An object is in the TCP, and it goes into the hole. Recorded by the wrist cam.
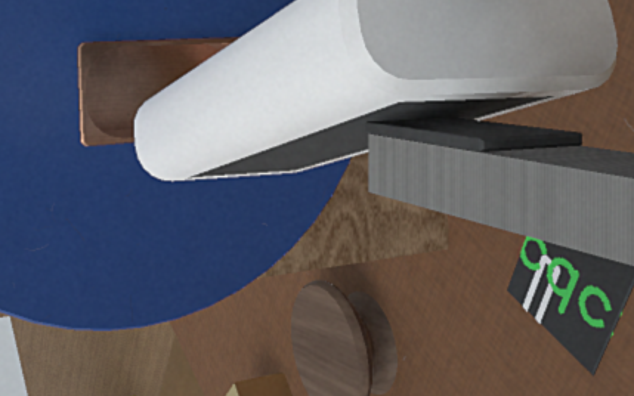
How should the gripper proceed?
Tilt the object's back end 15° down in the image and 4° away from the camera, pivoting on its tip. Move the object 8.0 mm up in the image. Then guide it straight in.
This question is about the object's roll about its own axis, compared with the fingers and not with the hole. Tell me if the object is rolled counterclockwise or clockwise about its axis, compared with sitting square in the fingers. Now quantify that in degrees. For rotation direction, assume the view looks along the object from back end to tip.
0°
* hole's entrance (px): (176, 89)
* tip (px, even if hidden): (227, 135)
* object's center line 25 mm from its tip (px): (282, 111)
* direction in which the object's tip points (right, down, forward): [-0.34, 0.26, 0.90]
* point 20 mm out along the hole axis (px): (210, 93)
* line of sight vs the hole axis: 22°
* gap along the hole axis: 31.5 mm
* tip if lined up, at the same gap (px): (232, 96)
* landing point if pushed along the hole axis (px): (171, 122)
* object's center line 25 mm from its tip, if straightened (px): (286, 149)
